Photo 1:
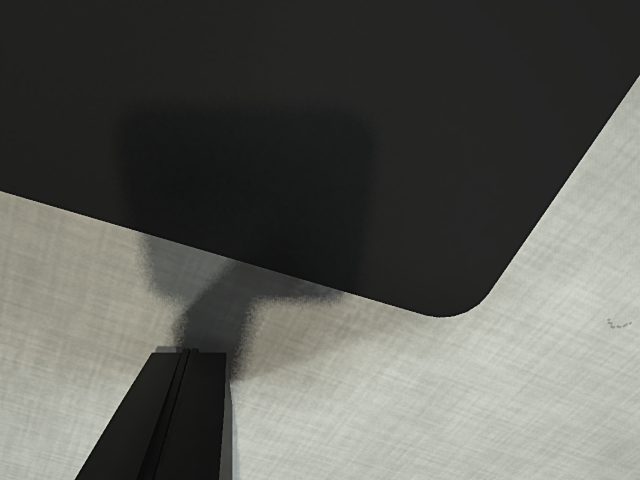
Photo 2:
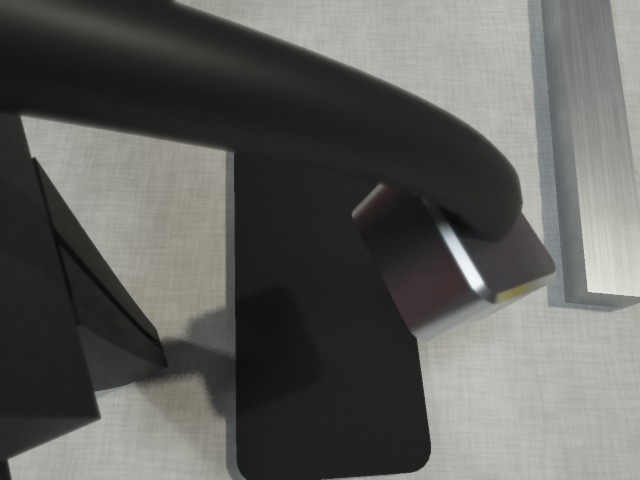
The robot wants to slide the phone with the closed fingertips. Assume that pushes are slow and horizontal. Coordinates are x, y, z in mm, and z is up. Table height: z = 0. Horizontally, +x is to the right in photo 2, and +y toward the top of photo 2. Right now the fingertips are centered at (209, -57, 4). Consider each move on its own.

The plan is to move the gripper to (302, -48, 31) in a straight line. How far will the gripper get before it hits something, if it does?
All the way

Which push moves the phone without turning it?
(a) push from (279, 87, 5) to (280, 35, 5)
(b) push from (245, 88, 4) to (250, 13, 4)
(a)

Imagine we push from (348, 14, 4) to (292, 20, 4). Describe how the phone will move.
It slides, and turns counterclockwise by about 20° (seen from above).

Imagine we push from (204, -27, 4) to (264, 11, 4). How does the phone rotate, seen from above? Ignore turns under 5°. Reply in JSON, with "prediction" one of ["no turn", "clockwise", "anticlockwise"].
{"prediction": "clockwise"}

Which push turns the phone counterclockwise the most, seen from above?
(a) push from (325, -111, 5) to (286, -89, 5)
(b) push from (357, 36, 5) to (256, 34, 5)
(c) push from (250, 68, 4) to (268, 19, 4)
(b)

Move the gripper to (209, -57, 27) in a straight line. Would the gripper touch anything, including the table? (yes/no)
no

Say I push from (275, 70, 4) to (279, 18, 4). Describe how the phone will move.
It slides along with almost no turn.
